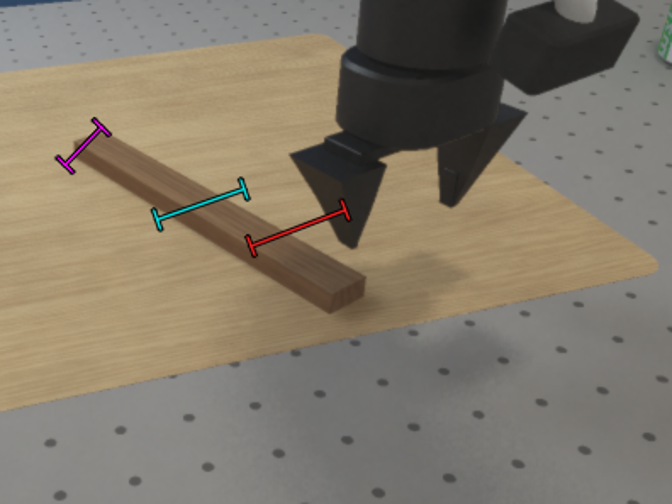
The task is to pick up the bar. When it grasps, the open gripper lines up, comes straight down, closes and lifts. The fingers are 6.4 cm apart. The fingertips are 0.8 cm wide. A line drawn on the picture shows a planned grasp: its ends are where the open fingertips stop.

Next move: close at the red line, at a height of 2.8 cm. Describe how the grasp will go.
The fingers miss it, and close on air.
